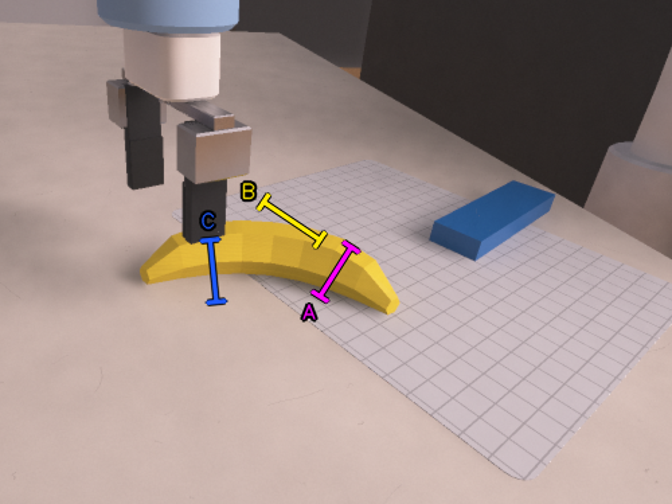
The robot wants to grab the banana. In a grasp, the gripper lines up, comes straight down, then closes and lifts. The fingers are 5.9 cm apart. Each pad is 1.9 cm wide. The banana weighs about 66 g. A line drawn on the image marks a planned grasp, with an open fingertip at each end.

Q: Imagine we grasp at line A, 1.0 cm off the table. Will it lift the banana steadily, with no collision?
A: Yes.
